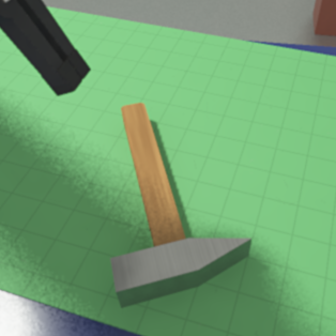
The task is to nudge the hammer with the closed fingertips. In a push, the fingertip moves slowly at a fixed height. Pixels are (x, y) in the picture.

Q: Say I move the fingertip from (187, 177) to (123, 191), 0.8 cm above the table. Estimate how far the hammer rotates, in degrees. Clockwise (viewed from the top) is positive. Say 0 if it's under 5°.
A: -34
